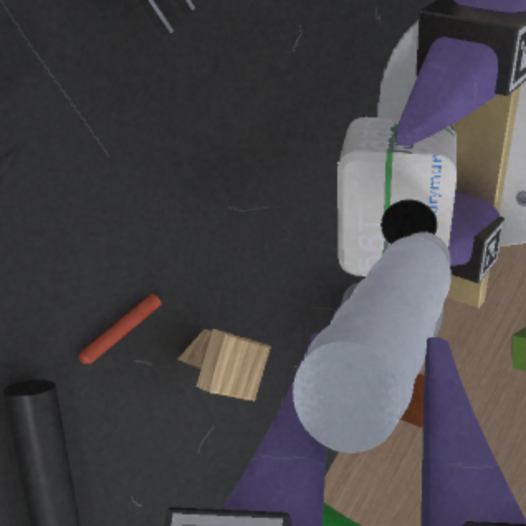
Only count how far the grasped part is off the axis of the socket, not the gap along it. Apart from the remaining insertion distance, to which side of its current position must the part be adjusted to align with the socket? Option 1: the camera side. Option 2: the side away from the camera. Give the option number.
2

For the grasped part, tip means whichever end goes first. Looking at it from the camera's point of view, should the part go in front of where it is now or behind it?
behind

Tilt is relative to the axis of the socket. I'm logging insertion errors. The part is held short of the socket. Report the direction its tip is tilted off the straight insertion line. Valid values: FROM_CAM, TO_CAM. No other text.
FROM_CAM

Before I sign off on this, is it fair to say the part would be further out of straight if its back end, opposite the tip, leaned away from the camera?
No

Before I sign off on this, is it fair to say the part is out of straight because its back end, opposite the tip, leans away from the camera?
No

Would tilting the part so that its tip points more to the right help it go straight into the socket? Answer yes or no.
no

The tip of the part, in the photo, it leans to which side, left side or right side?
right

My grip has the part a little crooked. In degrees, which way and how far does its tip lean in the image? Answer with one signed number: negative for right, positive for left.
-7°

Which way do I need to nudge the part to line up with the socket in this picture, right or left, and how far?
Left, 4.4 mm
